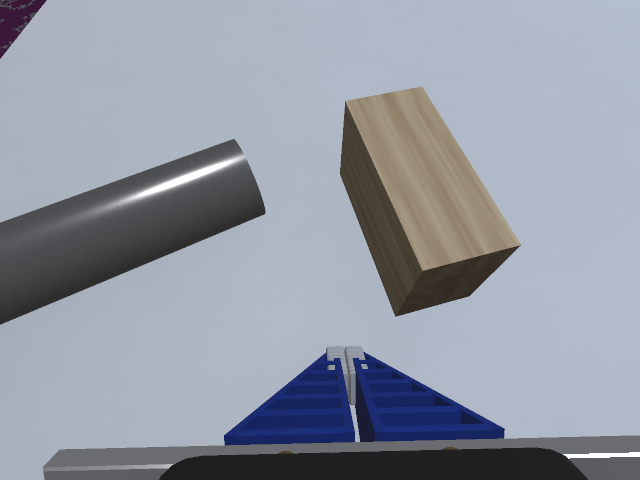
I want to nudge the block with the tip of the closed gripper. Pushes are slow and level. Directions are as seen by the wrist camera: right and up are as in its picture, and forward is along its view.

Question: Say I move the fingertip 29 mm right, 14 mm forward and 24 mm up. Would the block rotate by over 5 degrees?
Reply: Yes

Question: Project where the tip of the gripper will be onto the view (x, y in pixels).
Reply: [412, 292]
